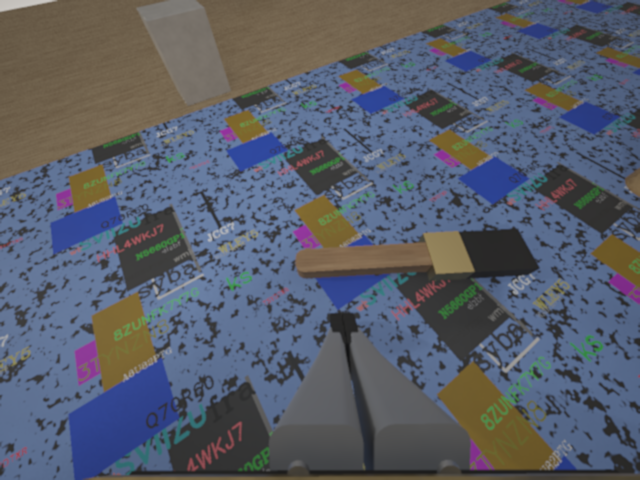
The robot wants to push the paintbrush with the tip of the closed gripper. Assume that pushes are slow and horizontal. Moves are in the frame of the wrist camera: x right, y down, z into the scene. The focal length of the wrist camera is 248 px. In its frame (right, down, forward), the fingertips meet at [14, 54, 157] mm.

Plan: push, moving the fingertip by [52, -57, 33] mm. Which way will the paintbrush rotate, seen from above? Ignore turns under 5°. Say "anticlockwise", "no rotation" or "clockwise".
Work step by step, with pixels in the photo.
The push goes from [342, 325] to [406, 236].
In the photo, it goes mostly up.
The center of mass is at [423, 256].
The push's line passes left of the center of mass.
Pushing up, left of the center of mass, turns it clockwise.
Answer: clockwise
